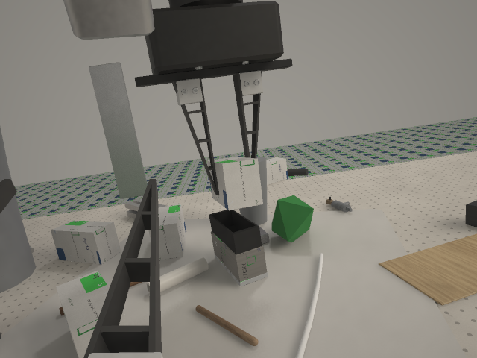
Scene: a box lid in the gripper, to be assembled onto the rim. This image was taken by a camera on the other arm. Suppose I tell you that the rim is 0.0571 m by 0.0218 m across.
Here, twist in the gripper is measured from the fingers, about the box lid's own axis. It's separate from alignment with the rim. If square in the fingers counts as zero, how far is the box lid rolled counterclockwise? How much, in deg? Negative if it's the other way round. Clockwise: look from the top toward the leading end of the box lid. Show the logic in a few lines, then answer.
Across its leading end, its midline runs from [219, 203] to [250, 198]
Square in the fingers, that would run from [219, 203] to [250, 198]
So it's rolled about 0°
=> 0
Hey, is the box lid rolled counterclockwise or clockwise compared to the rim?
clockwise
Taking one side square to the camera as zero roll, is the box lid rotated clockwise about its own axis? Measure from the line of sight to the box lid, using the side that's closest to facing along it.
no
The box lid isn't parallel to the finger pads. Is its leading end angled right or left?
left
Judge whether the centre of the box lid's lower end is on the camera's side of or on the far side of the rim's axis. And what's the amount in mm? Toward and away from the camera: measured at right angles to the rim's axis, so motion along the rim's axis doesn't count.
Unclear from this view: somewhere between 2.0 mm to the camera's side and 9.0 mm to the far side. A closer look or another angle would help.
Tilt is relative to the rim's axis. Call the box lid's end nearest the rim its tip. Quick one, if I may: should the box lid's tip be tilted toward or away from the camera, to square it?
Away
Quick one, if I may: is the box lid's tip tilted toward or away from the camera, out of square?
Toward
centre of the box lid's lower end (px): [235, 200]
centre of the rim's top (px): [232, 220]
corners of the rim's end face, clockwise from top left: [208, 214], [231, 208], [259, 226], [233, 234]
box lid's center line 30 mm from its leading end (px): [230, 165]
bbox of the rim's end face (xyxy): [208, 208, 259, 234]
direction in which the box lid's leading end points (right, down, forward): [0.13, 0.98, 0.13]
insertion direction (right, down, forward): [0.14, 0.96, 0.23]
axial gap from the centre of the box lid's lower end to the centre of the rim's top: 14.3 mm
